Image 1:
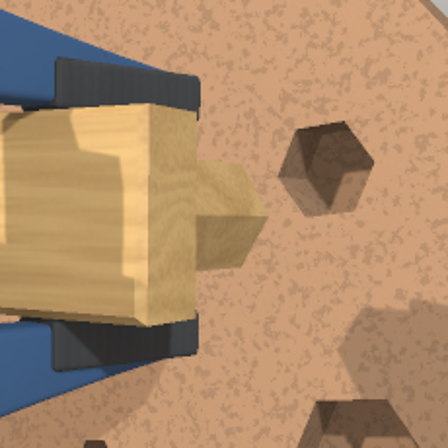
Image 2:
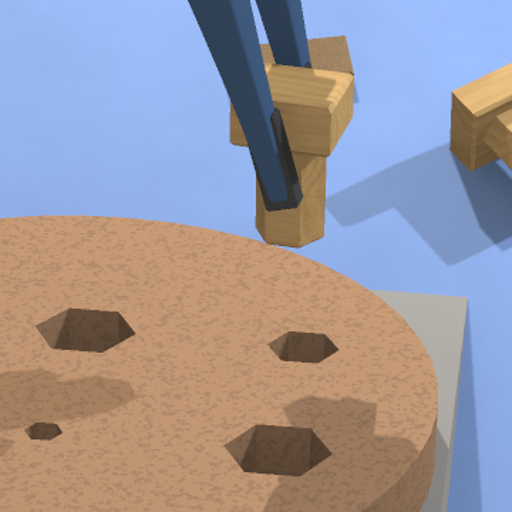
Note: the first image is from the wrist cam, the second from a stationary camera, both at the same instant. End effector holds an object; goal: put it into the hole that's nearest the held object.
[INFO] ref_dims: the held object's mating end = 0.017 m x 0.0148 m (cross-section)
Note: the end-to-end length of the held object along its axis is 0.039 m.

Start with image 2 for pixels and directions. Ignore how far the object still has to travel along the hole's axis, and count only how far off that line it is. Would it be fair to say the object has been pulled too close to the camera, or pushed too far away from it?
pulled

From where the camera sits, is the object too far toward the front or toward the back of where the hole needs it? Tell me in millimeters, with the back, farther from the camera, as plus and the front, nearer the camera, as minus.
-7 mm

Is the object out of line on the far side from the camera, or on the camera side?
On the camera side, 7 mm.

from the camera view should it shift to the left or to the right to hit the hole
to the right

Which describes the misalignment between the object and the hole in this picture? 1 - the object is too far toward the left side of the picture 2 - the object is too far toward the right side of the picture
1

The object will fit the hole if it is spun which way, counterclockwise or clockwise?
counterclockwise

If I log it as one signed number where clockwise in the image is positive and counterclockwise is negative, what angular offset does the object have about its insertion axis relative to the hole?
7°

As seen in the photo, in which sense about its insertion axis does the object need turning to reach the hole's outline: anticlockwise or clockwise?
anticlockwise
